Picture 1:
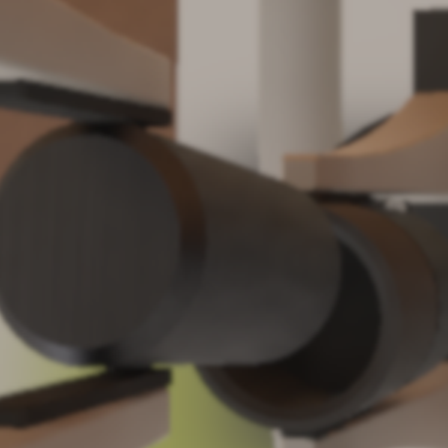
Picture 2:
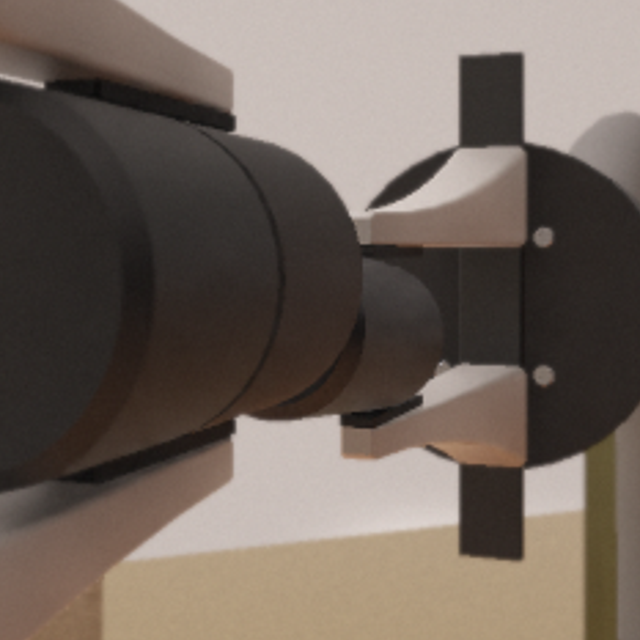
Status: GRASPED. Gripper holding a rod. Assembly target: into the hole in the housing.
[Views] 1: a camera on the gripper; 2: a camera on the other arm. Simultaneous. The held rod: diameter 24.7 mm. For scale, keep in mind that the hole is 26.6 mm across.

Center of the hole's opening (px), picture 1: x=287, y=316
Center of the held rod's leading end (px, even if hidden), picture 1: x=254, y=269
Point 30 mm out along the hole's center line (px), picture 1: x=212, y=333
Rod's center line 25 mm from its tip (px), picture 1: x=182, y=257
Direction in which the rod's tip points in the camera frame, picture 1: [0.41, 0.08, 0.91]
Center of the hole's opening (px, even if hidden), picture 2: x=231, y=273
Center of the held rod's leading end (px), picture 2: x=269, y=327
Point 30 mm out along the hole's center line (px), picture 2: x=312, y=270
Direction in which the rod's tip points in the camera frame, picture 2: [-0.39, -0.09, -0.92]
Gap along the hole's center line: 14 mm
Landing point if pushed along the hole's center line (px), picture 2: x=229, y=334
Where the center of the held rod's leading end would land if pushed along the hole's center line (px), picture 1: x=285, y=265

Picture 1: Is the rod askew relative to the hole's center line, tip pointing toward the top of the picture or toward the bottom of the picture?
Down

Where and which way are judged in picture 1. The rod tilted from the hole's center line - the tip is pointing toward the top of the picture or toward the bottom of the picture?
Down

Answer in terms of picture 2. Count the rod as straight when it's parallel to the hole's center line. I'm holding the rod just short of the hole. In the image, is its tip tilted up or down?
Up

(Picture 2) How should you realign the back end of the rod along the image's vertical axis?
Tilt it up
